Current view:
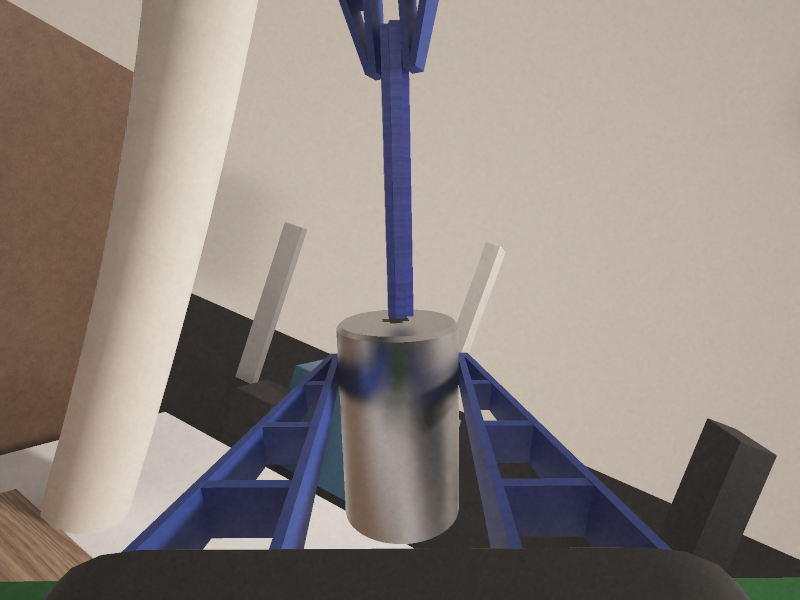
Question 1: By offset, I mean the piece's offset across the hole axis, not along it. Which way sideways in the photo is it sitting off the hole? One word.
right
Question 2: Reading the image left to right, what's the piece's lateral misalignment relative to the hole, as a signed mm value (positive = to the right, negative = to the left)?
+1.6 mm
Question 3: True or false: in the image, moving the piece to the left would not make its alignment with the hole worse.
True
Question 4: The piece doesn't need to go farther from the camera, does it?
Yes, it does.
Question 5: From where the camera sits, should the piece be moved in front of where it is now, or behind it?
behind
